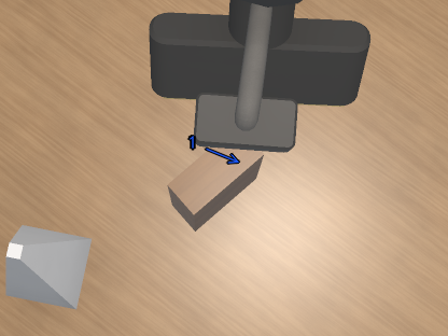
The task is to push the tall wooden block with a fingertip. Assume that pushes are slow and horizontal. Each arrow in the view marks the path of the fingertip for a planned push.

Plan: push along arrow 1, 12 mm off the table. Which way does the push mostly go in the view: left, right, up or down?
right

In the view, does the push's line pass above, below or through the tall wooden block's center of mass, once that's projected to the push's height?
Above it

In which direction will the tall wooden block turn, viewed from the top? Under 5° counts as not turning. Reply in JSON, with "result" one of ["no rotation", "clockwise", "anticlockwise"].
{"result": "clockwise"}
